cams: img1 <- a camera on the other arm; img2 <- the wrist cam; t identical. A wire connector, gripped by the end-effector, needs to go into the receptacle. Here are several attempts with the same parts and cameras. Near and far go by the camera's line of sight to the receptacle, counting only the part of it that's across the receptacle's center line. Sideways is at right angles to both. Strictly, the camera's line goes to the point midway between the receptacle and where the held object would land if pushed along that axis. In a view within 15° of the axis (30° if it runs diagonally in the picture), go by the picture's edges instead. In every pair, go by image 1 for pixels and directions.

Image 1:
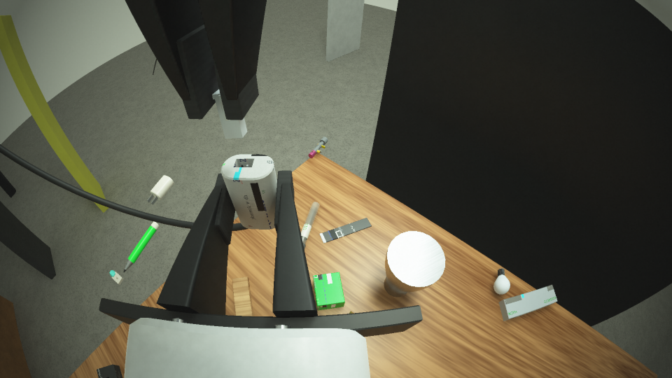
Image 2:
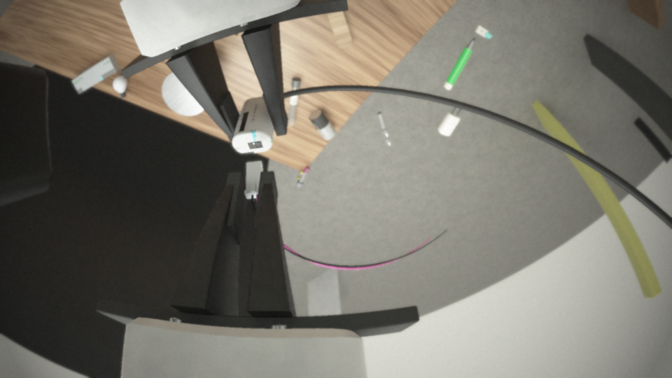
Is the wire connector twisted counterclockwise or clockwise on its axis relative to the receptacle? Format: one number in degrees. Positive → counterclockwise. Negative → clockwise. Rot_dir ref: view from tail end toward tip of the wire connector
-7
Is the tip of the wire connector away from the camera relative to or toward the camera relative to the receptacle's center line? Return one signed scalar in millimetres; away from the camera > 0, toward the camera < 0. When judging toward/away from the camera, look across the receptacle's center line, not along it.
1.8
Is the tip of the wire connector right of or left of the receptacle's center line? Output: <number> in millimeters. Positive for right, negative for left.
-0.2
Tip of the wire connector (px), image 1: (236, 135)
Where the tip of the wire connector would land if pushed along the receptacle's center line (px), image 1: (242, 160)

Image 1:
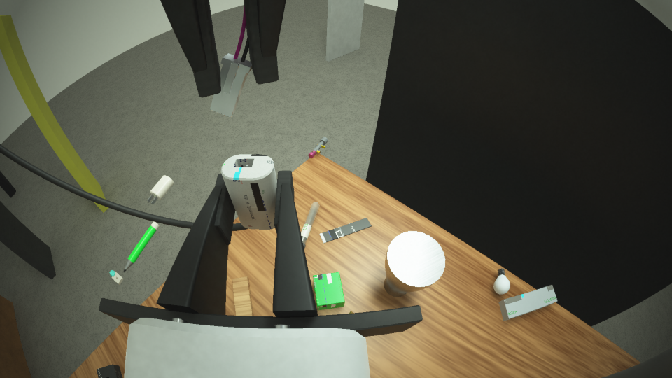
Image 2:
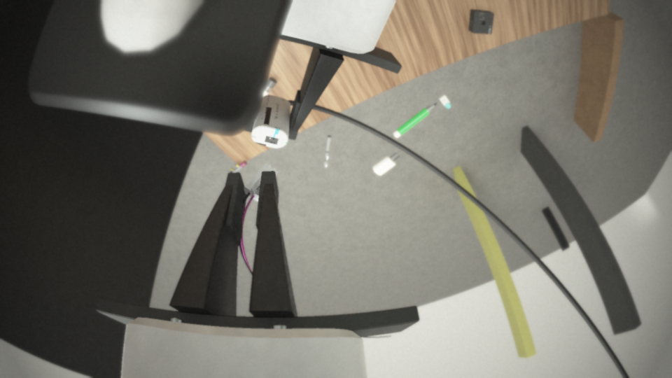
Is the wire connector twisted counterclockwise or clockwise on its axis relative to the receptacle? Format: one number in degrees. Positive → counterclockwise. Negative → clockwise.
-1
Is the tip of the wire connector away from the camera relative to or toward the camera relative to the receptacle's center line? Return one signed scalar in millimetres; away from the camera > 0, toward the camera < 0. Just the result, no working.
-4.7
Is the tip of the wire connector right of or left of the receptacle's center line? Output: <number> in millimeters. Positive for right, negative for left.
-3.1
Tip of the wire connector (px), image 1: (222, 110)
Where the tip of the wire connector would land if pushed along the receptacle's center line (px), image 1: (239, 171)

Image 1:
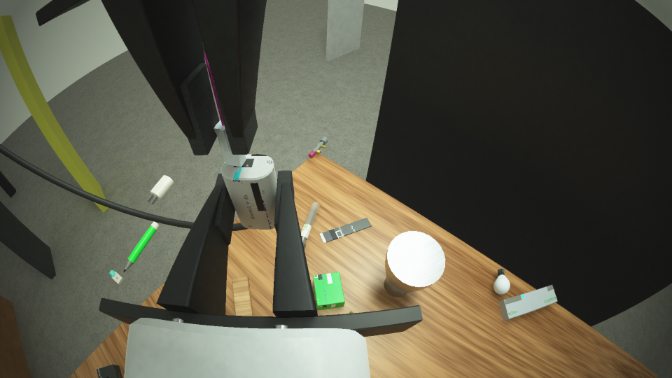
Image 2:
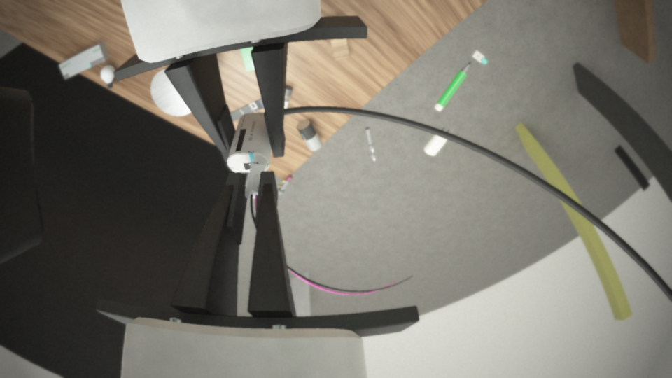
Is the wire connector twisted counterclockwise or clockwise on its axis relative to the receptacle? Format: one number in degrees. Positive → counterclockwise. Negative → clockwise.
-14
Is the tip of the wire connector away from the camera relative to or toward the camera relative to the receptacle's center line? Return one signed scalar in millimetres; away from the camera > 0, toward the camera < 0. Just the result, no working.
1.7
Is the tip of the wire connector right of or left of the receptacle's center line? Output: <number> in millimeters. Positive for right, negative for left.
-3.2
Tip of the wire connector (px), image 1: (236, 162)
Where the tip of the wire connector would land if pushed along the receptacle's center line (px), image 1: (236, 162)
